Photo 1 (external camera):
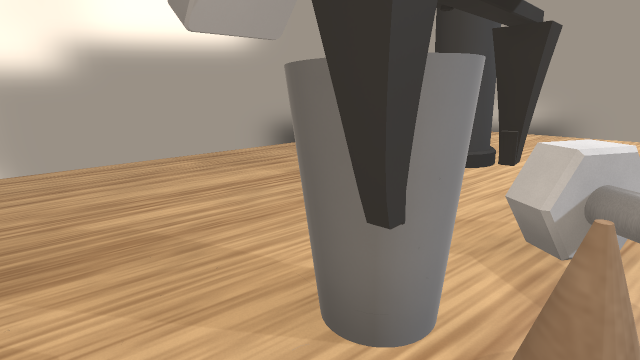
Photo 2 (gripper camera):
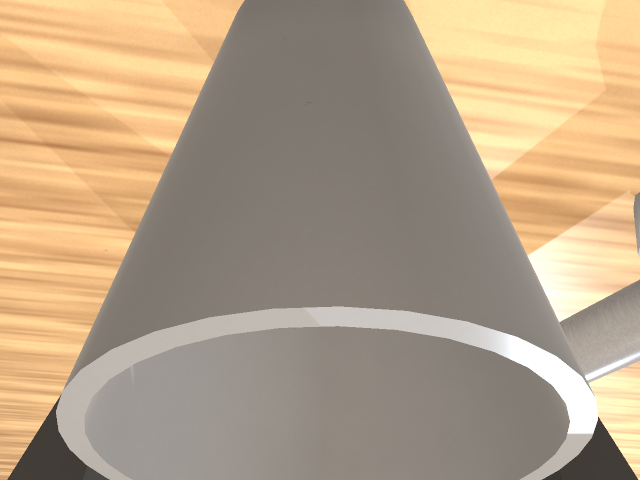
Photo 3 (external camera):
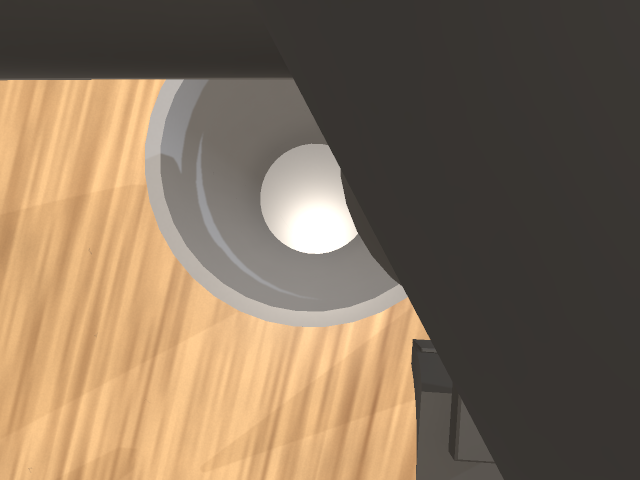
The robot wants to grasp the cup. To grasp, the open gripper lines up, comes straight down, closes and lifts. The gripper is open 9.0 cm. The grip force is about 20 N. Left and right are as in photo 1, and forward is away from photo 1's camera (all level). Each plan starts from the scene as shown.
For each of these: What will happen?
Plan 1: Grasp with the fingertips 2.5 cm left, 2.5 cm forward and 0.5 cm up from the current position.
It's held firmly, and lifts cleanly.
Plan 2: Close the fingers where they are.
It slips out as the fingers close.
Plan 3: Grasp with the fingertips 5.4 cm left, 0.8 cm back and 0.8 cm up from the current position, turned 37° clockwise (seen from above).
A finger hits the cup on the way in.
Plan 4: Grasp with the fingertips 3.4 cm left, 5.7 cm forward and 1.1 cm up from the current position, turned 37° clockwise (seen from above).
It slips out as the fingers close.
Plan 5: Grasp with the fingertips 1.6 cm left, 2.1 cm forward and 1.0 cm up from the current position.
It's held firmly, and lifts cleanly.
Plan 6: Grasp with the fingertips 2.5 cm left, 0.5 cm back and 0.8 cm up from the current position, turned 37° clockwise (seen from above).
It slips out as the fingers close.
